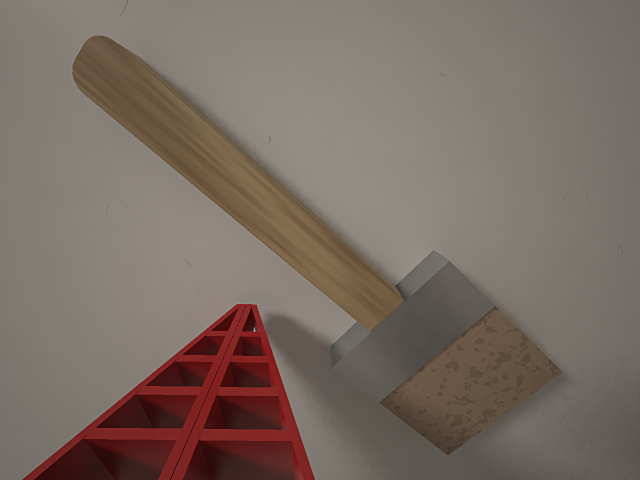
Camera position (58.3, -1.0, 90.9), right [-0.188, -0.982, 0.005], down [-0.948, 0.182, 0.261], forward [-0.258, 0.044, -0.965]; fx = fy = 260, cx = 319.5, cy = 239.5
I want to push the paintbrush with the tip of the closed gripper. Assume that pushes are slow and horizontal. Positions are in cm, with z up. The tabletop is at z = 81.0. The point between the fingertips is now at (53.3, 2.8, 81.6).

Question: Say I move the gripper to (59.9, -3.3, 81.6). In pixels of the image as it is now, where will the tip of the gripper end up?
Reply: (380, 103)

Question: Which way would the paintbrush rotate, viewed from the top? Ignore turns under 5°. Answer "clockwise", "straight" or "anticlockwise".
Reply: clockwise
